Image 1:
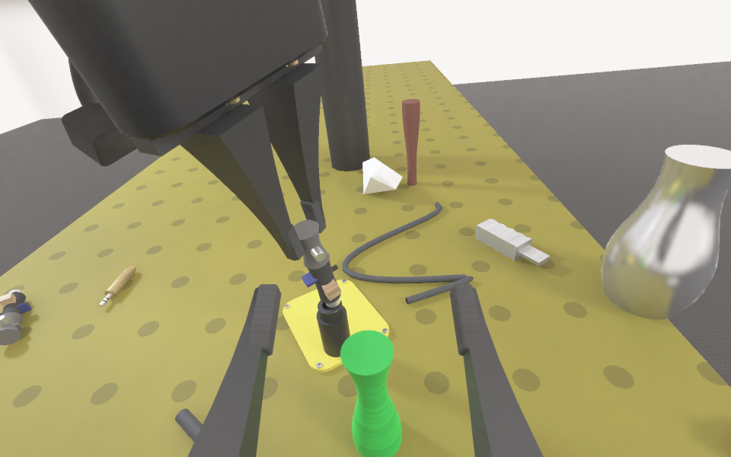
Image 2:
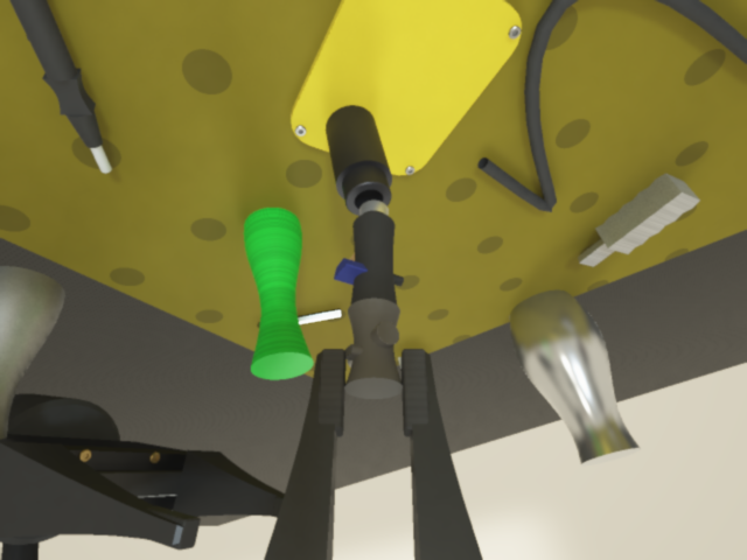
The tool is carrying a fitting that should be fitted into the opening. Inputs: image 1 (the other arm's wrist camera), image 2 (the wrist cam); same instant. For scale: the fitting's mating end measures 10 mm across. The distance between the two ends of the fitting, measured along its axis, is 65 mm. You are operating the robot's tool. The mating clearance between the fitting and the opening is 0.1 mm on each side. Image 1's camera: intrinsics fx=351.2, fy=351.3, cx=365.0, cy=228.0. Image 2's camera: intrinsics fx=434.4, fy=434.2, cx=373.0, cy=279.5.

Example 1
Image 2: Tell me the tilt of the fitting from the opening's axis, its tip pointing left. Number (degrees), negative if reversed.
-10
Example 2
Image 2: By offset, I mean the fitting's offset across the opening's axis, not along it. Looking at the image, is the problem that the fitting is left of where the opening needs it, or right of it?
It's right of it.
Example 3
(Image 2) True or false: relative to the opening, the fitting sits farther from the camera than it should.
True
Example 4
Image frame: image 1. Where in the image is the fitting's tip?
(333, 301)
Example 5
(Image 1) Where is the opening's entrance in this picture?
(329, 304)
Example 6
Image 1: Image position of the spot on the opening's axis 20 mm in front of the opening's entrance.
(325, 281)
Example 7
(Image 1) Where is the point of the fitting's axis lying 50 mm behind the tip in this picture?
(312, 248)
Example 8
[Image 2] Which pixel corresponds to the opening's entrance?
(368, 200)
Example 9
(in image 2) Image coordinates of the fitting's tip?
(373, 210)
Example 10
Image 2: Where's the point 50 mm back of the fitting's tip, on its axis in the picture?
(373, 338)
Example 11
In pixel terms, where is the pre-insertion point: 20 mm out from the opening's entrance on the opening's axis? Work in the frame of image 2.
(379, 244)
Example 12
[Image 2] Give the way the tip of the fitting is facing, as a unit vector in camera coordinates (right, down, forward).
[0.00, -0.82, 0.57]
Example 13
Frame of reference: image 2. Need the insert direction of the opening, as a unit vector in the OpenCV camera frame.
[-0.18, -0.81, 0.56]
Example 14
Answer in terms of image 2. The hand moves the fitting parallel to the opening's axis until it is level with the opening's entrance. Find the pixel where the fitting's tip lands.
(372, 205)
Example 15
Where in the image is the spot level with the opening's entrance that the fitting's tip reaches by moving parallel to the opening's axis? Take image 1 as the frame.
(333, 304)
